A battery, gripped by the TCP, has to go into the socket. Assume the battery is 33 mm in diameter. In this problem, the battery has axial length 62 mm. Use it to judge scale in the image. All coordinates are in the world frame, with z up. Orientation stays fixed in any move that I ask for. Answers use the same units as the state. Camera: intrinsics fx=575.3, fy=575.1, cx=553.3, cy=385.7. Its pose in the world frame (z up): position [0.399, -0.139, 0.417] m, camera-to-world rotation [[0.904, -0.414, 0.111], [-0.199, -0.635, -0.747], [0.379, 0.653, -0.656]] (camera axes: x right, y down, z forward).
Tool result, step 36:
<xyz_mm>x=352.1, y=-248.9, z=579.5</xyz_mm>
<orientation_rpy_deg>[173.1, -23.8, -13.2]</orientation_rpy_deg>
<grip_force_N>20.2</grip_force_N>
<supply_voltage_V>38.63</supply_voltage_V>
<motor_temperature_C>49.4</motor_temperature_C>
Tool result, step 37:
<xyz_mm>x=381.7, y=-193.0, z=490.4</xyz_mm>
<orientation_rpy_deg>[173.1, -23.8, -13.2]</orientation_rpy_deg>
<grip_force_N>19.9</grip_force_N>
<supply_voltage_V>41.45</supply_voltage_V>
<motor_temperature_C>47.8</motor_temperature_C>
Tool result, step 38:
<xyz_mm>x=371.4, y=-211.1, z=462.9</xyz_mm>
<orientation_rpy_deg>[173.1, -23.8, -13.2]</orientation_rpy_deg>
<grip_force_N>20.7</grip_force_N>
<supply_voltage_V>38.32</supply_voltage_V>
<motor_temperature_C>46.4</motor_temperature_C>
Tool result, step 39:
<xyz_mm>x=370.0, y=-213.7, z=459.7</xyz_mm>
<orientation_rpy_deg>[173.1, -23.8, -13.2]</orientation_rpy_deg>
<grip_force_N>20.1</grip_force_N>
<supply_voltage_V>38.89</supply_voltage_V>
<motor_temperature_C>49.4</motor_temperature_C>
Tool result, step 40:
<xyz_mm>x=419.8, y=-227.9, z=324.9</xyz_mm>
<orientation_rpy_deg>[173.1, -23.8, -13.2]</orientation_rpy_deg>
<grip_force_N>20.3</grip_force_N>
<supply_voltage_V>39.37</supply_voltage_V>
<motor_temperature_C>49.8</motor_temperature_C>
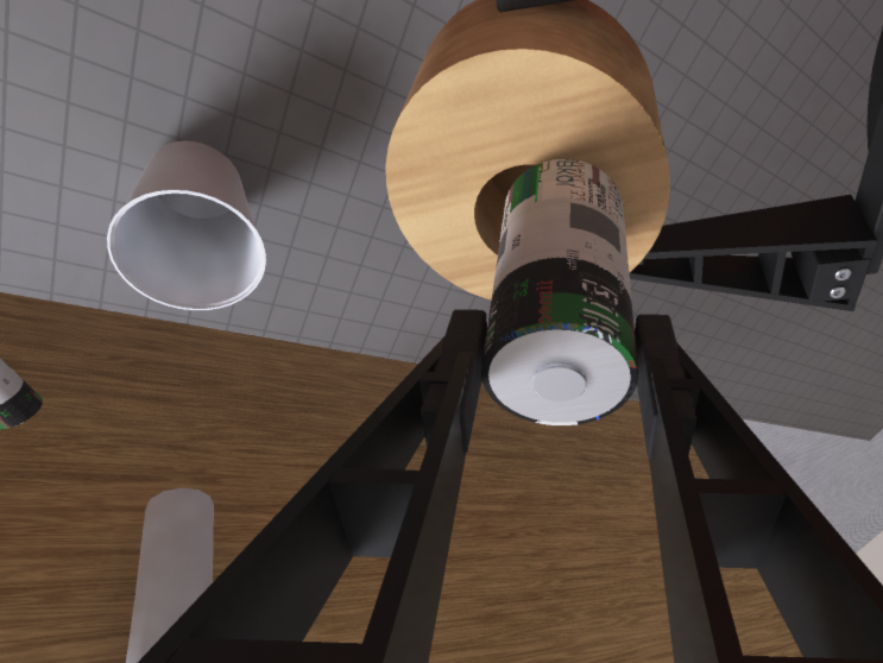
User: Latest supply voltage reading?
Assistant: 39.37 V

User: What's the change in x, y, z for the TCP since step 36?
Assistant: x=67.7, y=21.0, z=-254.6

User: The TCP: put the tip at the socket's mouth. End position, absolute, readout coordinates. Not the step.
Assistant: x=412.3, y=-229.5, z=319.2
